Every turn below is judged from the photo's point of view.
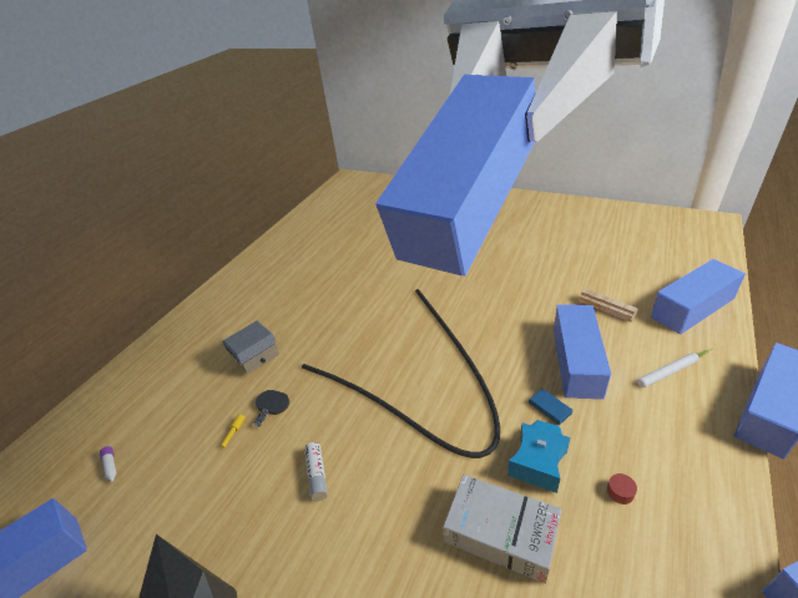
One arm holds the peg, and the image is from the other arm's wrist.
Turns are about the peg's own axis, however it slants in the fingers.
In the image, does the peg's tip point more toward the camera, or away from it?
toward
